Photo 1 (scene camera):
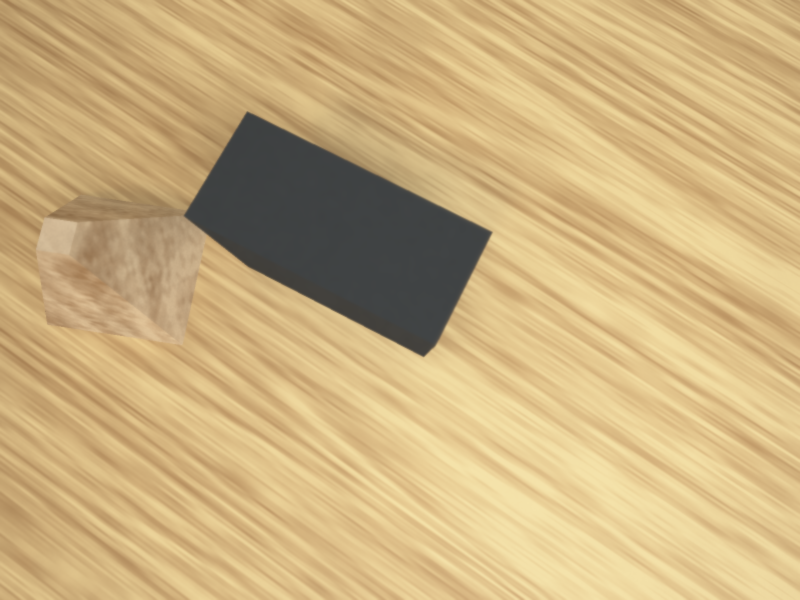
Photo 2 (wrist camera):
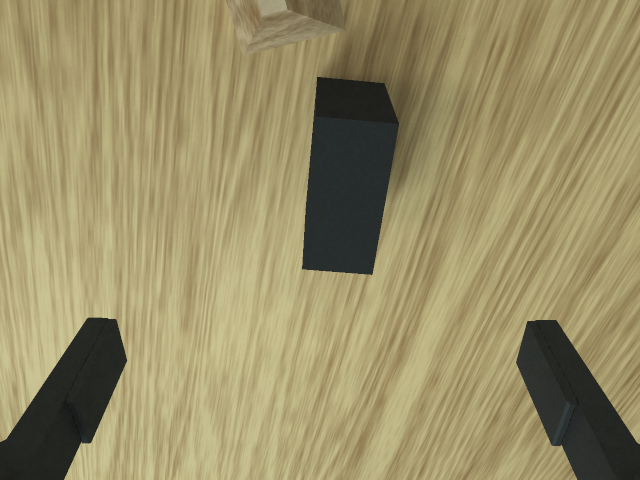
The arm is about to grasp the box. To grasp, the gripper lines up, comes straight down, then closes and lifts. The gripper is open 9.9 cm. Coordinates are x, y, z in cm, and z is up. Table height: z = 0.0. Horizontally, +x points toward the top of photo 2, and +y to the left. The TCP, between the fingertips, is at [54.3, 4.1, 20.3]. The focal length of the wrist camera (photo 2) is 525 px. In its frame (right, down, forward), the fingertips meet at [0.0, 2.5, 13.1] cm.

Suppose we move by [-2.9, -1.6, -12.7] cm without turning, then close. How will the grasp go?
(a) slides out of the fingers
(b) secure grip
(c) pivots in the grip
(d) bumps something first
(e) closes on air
e

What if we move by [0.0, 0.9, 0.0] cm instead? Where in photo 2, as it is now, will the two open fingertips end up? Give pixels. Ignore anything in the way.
[86, 339] and [484, 341]

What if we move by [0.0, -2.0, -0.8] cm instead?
[209, 319] and [588, 321]

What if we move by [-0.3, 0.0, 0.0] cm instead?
[125, 349] and [518, 351]

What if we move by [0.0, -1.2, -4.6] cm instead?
[205, 241] and [512, 242]
